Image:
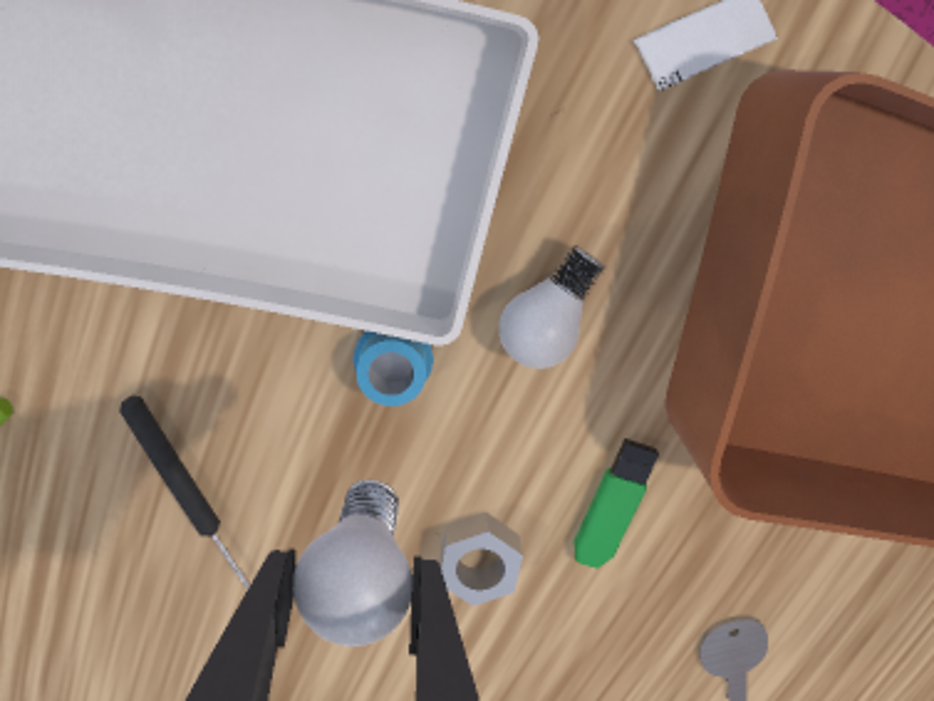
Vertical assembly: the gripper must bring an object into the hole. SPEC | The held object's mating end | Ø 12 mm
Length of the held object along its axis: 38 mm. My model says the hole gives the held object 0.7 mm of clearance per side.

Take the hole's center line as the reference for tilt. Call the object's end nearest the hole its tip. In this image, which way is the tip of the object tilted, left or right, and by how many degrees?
Right, 4 degrees
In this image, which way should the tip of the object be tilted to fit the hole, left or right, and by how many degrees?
Left, 4 degrees
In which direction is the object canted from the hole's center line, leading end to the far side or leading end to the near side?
Near side
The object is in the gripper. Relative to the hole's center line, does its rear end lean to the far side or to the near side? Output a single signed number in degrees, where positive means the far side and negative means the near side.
13
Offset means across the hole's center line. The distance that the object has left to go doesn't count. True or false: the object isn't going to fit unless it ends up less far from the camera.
True
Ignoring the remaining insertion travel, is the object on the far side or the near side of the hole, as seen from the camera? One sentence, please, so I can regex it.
It is on the far side.
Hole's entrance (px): x=391, y=373
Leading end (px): x=372, y=499
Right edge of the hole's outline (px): x=413, y=377
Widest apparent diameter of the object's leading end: 53 px
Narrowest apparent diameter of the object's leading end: 40 px
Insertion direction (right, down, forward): [-0.03, -0.50, 0.86]
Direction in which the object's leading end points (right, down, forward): [0.06, -0.67, 0.74]
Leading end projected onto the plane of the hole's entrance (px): x=389, y=384
